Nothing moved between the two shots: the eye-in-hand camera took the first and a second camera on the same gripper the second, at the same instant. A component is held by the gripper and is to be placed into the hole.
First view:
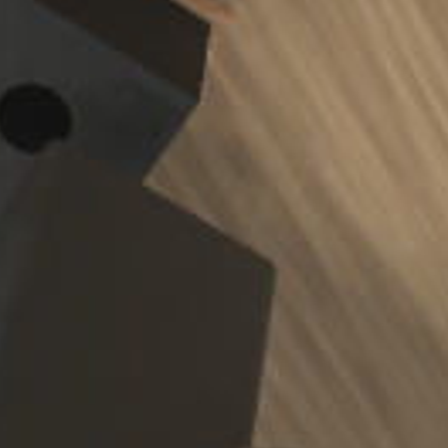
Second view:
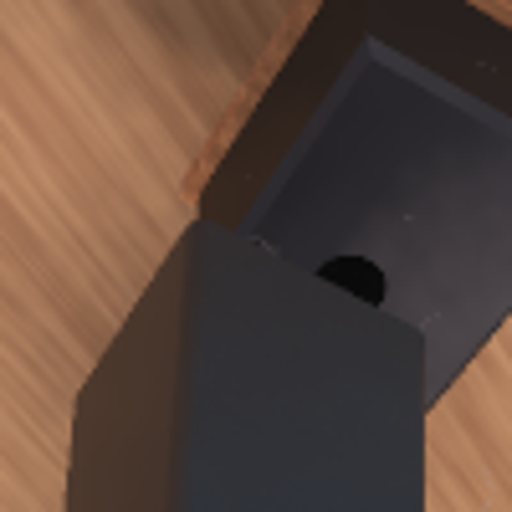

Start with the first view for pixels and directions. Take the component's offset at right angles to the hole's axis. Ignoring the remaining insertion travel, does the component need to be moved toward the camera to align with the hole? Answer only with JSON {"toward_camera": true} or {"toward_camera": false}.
{"toward_camera": true}
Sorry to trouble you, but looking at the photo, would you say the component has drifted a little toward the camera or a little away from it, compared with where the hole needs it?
away
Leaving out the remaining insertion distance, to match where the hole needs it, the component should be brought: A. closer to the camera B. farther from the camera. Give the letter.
A
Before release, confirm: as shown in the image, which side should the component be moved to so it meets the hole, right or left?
Left
